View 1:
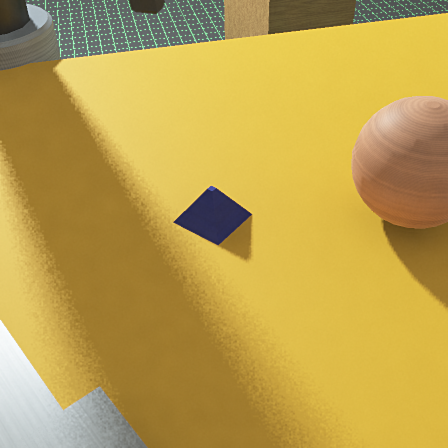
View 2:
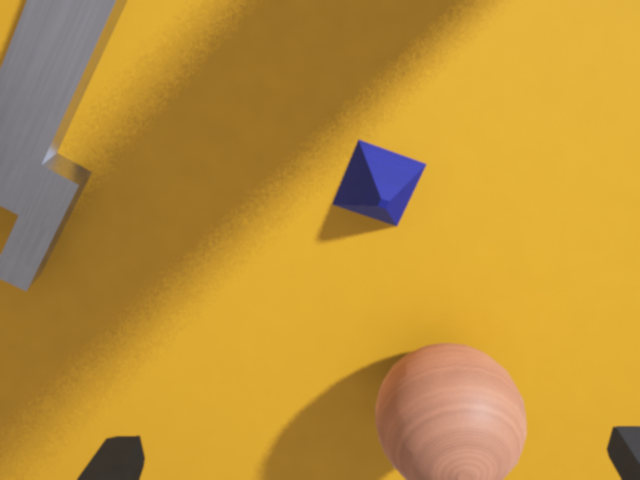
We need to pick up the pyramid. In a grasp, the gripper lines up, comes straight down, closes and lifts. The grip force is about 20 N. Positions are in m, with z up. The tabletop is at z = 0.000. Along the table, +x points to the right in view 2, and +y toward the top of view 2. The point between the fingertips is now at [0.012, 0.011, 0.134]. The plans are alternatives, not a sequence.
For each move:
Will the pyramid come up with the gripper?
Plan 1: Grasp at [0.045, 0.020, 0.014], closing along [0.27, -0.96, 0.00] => No
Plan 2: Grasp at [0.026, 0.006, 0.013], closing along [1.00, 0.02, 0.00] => No
